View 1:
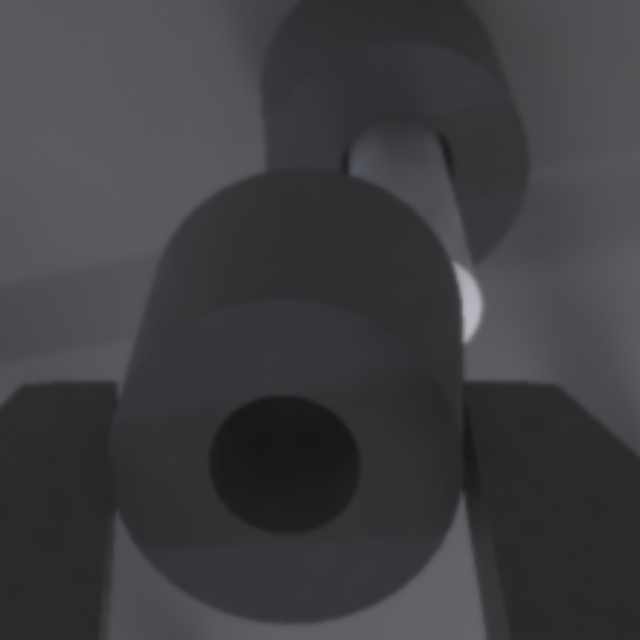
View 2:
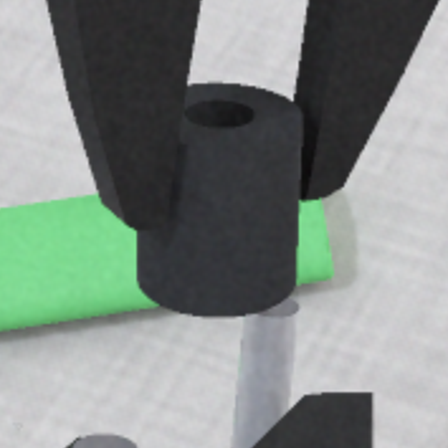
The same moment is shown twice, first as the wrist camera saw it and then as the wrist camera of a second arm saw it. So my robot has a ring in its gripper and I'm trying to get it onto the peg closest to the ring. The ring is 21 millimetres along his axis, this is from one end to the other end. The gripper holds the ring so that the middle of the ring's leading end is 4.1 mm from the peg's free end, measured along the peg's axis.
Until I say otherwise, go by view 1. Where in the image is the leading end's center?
(306, 314)
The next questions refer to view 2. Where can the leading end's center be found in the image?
(217, 280)
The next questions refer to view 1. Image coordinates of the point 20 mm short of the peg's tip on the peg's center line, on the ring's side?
(455, 442)
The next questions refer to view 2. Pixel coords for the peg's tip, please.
(272, 305)
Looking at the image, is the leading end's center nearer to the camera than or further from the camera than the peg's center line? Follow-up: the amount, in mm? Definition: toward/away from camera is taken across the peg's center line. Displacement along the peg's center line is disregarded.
nearer, 3.5 mm
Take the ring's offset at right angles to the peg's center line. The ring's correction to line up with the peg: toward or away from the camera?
Away
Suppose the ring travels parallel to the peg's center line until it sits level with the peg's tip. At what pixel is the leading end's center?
(214, 312)
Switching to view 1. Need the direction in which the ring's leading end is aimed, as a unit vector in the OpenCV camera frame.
[0.09, -0.32, 0.94]
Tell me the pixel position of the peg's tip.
(427, 307)
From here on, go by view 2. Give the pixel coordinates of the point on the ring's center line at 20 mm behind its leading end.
(219, 120)
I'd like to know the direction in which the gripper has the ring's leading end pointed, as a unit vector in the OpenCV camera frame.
[-0.06, 0.89, 0.45]
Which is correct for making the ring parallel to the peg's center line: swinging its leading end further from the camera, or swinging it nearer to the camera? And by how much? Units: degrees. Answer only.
nearer, 4°
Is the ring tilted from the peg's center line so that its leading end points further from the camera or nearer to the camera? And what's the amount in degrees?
further, 4°
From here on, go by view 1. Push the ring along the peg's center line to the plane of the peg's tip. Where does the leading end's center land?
(303, 289)
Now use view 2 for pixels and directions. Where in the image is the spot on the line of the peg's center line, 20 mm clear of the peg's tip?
(288, 146)
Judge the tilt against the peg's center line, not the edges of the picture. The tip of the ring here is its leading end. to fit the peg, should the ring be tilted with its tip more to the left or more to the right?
left
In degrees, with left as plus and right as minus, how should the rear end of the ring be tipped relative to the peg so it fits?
-3°
